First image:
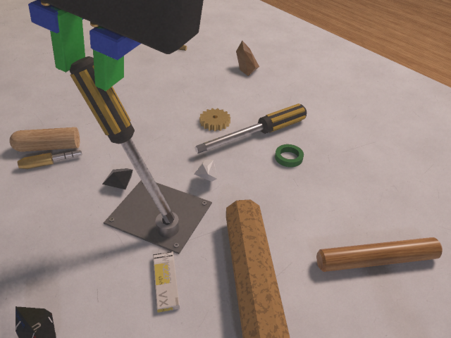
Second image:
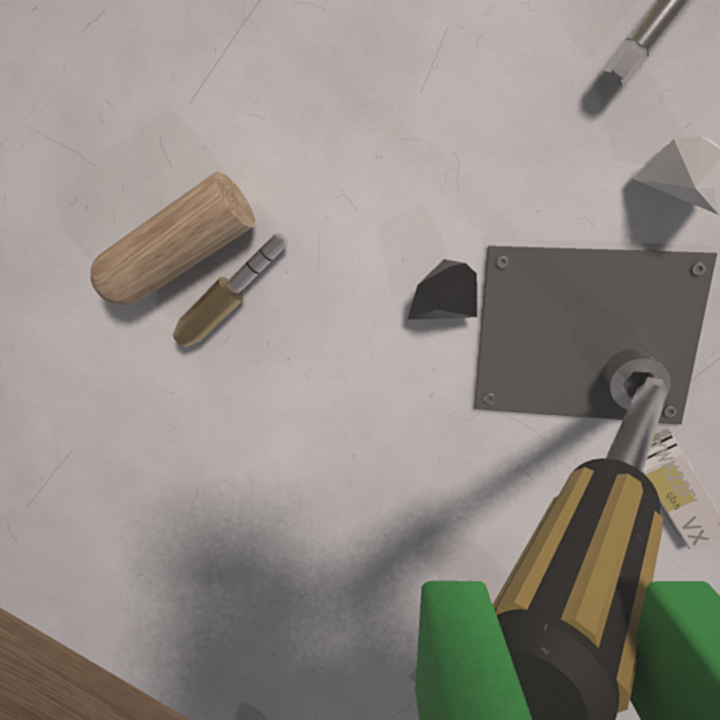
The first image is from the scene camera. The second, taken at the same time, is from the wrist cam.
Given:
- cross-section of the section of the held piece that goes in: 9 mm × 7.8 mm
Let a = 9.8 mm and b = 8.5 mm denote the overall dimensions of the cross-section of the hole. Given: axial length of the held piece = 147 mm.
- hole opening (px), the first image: [167, 219]
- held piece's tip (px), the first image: [170, 220]
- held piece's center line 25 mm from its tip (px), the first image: [158, 198]
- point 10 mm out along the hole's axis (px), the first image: [166, 212]
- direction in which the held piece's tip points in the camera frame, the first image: [0.34, 0.79, 0.50]
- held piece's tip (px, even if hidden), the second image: [653, 388]
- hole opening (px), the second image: [640, 385]
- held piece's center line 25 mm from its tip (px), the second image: [644, 410]
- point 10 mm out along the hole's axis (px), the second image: [649, 395]
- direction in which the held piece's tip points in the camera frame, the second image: [0.54, -0.24, 0.81]
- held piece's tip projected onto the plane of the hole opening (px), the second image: [651, 386]
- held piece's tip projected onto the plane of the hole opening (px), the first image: [170, 221]

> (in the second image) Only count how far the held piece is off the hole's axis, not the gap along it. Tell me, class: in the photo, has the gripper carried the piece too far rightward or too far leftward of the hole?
It has carried it too far rightward.

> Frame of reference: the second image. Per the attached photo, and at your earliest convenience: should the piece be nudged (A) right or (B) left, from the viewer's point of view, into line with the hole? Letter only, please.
B

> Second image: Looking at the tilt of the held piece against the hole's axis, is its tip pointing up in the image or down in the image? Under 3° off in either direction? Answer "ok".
ok

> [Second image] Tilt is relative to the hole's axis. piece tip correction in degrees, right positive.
-23.3

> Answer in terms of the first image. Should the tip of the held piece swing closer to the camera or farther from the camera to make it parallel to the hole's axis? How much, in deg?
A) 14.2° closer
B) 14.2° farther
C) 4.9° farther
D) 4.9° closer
B
